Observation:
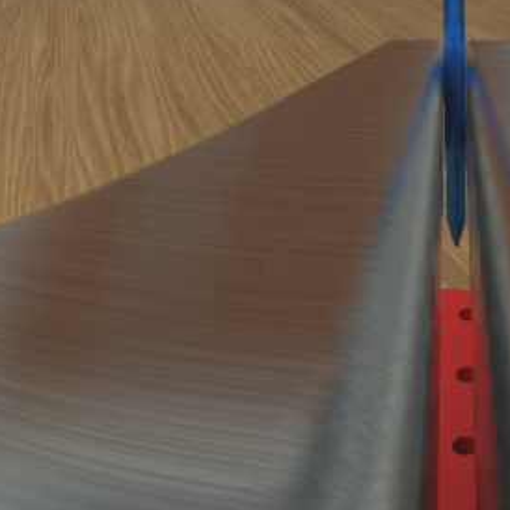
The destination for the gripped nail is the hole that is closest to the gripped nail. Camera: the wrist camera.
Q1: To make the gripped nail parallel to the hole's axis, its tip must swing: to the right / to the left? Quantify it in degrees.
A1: left, 1°

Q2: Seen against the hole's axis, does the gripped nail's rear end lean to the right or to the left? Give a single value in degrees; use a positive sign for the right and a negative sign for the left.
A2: -1

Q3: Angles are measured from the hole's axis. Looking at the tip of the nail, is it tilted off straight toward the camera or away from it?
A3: Toward

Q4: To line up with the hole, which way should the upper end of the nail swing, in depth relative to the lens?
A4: Toward the lens

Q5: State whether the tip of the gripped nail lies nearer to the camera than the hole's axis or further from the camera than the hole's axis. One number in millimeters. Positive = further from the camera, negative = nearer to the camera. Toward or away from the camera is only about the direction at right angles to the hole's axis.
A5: -2.7

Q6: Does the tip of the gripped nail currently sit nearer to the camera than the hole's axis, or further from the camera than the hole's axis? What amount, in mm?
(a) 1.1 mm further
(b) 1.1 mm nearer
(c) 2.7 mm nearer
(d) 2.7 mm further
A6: c

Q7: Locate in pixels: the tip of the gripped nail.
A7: [456, 246]

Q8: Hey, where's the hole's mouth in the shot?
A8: [465, 445]

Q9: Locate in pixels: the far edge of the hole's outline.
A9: [465, 436]

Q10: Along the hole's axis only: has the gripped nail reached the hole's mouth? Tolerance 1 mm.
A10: no

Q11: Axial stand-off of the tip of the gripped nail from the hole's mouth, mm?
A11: 38.1 mm

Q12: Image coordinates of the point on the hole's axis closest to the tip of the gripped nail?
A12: [468, 232]

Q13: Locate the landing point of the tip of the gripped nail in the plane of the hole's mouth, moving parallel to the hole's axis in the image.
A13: [455, 460]
